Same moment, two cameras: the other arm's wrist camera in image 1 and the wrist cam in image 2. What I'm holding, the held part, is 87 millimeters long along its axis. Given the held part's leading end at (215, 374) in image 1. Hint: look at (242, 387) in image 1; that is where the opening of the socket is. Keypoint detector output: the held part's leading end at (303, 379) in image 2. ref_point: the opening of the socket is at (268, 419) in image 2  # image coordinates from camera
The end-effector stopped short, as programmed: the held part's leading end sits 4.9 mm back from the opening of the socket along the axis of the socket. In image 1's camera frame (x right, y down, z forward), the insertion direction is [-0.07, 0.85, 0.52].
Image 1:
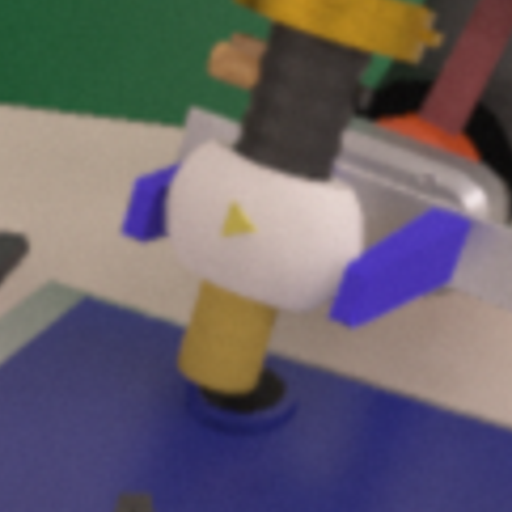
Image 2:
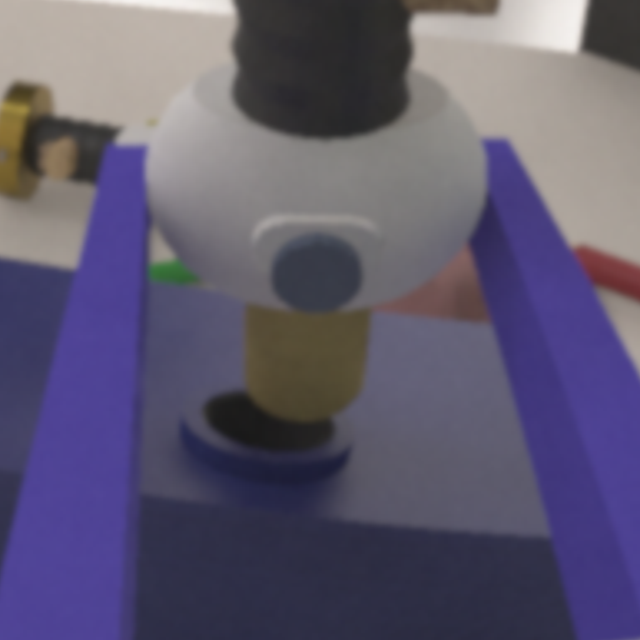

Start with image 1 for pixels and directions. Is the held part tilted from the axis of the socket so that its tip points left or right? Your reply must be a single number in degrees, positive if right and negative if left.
-15
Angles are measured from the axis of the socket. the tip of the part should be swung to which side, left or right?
right
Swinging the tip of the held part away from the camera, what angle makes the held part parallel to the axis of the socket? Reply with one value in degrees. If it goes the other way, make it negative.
14
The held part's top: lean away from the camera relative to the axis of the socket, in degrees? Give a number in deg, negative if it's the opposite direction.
14
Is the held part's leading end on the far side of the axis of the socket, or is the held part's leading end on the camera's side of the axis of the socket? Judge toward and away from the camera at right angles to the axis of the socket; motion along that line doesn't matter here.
Camera's side
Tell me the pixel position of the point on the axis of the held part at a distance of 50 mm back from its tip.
(284, 156)
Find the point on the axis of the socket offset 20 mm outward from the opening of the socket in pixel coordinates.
(245, 310)
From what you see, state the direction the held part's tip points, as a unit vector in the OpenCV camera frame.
[-0.31, 0.91, 0.26]
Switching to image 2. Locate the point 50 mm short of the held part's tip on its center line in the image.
(321, 79)
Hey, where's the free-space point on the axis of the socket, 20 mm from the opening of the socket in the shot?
(291, 291)
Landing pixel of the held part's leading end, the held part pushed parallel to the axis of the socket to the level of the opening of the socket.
(298, 408)
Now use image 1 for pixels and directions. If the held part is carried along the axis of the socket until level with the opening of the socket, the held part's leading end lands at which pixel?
(215, 392)
